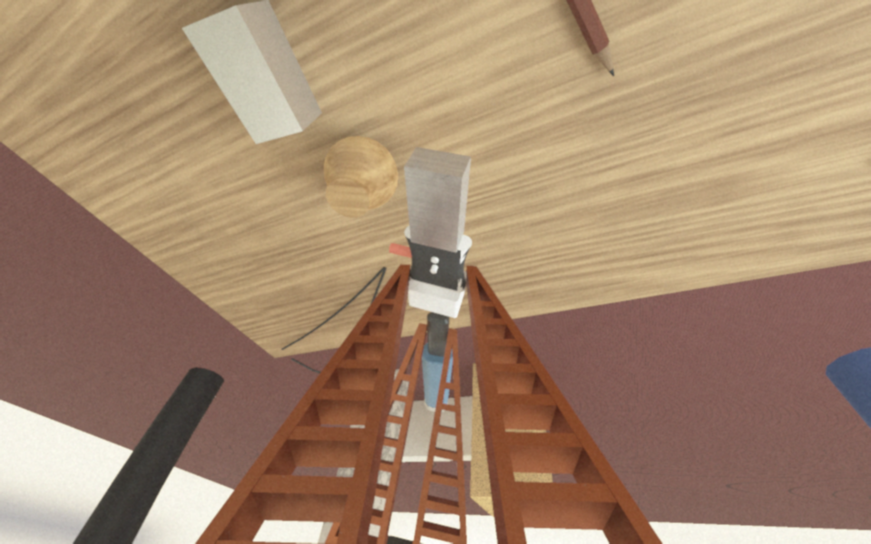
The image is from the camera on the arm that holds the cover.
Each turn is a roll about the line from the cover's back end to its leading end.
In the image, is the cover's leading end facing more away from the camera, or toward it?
Away
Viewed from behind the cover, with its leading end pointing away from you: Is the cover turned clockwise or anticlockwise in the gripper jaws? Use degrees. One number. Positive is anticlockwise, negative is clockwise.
-16
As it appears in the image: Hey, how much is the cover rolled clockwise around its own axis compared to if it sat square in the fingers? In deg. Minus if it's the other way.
16
